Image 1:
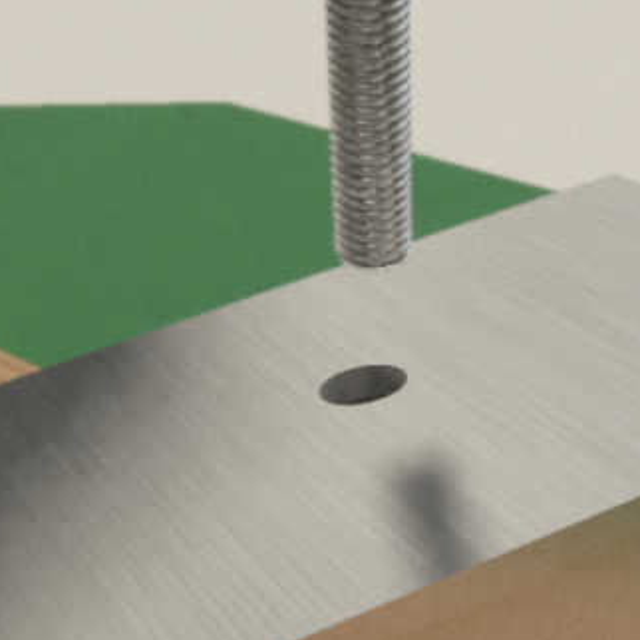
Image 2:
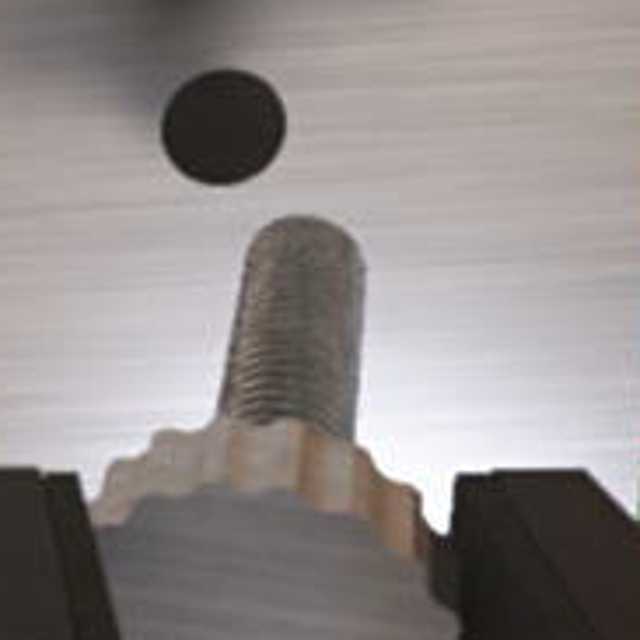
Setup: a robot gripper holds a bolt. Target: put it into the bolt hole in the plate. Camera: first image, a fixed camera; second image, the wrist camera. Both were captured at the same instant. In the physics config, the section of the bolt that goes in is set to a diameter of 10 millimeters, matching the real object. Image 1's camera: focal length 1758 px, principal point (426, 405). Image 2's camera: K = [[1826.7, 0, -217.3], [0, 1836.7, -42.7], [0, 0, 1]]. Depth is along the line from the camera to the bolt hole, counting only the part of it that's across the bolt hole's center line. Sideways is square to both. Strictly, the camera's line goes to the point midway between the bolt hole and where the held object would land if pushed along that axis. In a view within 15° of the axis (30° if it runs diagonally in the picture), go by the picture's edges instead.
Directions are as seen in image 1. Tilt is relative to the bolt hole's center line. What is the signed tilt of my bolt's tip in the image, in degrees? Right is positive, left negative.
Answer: -7°
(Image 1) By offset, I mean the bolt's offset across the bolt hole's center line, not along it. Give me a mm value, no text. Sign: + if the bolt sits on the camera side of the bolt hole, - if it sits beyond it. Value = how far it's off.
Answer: -6
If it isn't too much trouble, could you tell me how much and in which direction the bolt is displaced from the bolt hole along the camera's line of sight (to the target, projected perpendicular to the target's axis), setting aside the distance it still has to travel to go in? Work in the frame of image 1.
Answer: 6 mm away from the camera
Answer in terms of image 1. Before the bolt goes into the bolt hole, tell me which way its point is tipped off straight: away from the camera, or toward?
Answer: Away
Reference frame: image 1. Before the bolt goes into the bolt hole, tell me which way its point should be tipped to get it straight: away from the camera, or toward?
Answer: Toward
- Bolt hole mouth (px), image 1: (362, 384)
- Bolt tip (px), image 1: (373, 251)
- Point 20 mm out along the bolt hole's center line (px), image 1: (332, 237)
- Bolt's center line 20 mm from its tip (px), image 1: (370, 114)
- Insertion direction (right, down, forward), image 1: [0.17, 0.89, 0.43]
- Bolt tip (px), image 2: (305, 265)
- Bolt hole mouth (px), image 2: (223, 128)
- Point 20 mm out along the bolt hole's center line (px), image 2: (278, 223)
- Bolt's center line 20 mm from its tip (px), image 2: (289, 392)
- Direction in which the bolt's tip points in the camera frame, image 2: [0.32, -0.32, 0.89]
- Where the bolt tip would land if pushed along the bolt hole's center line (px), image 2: (261, 190)
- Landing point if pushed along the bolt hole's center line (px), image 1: (394, 360)
